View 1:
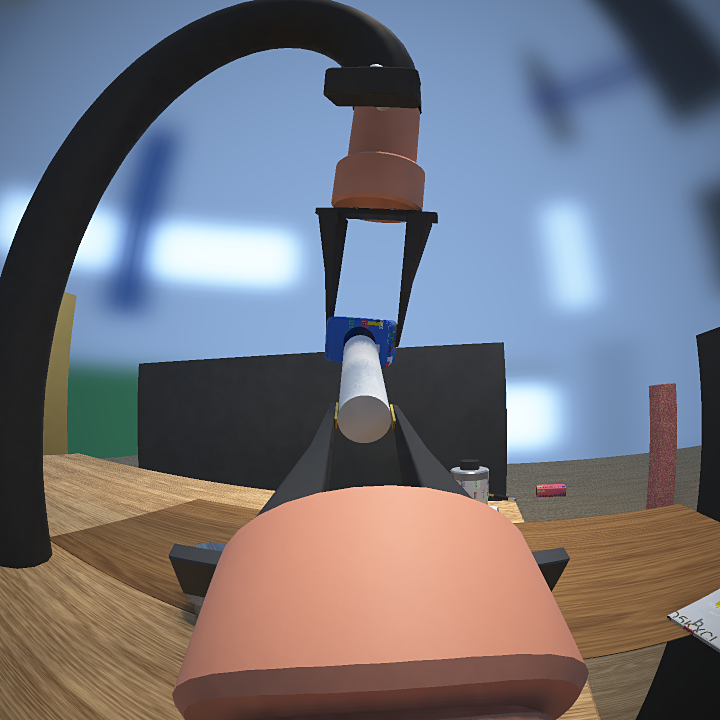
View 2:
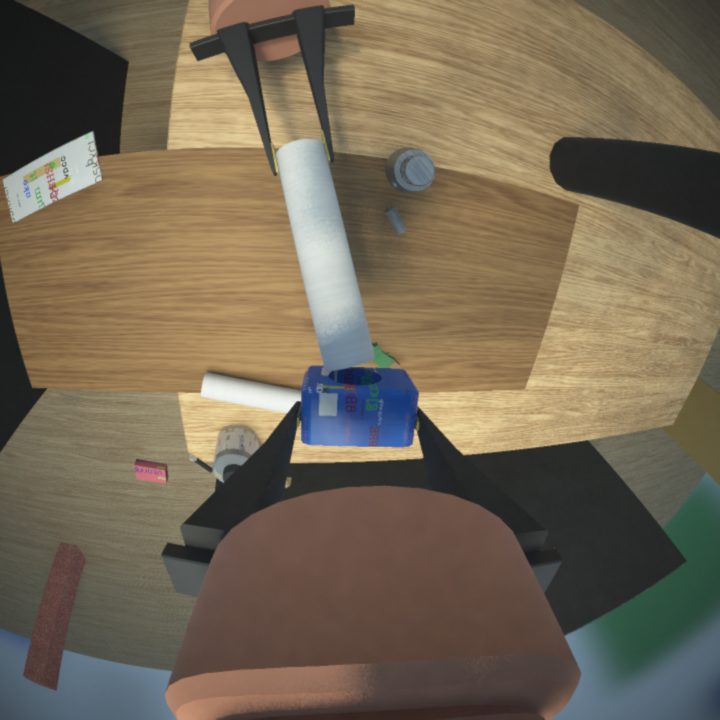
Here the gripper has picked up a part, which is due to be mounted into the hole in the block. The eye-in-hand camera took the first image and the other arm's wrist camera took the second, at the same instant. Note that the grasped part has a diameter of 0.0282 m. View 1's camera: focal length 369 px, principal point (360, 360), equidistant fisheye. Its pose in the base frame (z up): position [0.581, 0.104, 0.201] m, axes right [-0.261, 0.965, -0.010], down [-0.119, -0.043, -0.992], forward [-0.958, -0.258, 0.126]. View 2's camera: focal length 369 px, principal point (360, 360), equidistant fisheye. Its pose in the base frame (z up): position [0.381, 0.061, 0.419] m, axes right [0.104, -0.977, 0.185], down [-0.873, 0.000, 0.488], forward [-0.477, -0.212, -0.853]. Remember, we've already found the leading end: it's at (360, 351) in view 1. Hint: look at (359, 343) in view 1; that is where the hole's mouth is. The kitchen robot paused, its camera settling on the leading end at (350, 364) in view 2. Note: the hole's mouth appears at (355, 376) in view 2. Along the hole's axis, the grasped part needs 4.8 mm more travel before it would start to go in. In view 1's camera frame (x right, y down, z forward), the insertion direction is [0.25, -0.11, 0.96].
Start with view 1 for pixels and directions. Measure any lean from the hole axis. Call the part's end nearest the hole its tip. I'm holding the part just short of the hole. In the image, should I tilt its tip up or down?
Down
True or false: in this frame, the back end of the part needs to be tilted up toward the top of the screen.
True
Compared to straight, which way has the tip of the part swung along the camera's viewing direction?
Away from the camera
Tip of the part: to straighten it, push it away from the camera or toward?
Toward
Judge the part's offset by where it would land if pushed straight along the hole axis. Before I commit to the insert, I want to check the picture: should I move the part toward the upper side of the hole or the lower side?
Move it toward the upper side in the picture.
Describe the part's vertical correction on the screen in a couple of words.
Move it up
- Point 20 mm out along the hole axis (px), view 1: (352, 344)
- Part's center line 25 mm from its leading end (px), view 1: (360, 360)
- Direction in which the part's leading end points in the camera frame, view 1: [-0.02, -0.31, 0.95]
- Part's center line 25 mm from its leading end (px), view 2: (339, 319)
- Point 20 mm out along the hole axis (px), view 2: (357, 339)
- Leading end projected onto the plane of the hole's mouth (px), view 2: (349, 372)
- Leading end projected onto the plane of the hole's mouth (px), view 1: (361, 350)
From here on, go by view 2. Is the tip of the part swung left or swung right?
It's swung right.
